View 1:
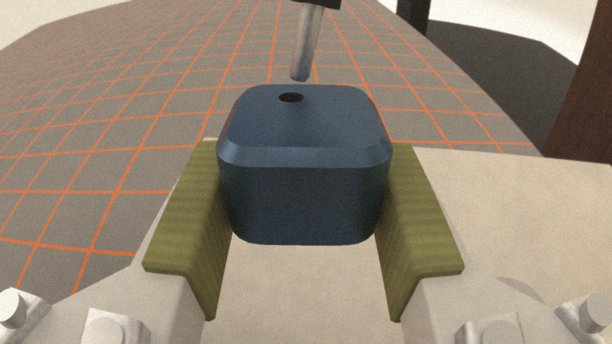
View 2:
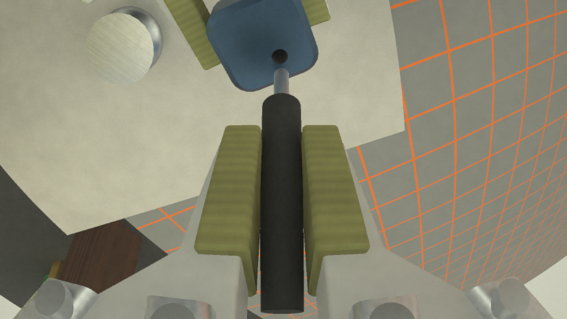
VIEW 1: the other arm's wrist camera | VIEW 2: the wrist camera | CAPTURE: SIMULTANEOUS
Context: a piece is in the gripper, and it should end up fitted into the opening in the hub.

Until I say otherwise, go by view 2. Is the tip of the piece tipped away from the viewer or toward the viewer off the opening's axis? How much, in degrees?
Toward, 9.2°
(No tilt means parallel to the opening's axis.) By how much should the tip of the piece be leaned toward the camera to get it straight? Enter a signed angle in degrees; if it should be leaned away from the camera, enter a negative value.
-9.2°
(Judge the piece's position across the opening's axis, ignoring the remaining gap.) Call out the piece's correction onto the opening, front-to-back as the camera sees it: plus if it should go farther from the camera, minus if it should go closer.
-3.3 mm
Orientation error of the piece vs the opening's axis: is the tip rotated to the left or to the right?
Right
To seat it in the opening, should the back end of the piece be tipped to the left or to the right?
right
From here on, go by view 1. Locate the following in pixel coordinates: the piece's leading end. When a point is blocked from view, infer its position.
(298, 79)
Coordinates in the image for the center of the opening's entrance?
(291, 97)
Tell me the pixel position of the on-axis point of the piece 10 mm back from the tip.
(310, 21)
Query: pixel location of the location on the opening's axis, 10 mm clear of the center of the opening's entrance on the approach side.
(290, 36)
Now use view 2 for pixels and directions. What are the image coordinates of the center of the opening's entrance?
(279, 56)
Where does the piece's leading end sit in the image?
(281, 71)
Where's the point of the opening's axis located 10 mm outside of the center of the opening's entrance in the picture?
(285, 74)
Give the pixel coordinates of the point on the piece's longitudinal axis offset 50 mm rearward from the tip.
(282, 289)
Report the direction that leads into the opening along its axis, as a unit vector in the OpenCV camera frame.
[-0.13, -0.67, 0.73]
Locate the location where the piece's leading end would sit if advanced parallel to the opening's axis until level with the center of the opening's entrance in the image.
(280, 68)
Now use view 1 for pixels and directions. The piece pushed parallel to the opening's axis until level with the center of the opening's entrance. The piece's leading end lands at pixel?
(298, 89)
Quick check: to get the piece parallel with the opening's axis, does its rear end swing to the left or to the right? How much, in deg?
Left, 10.9°
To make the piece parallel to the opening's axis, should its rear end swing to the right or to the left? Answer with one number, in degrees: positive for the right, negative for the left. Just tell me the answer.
-10.9
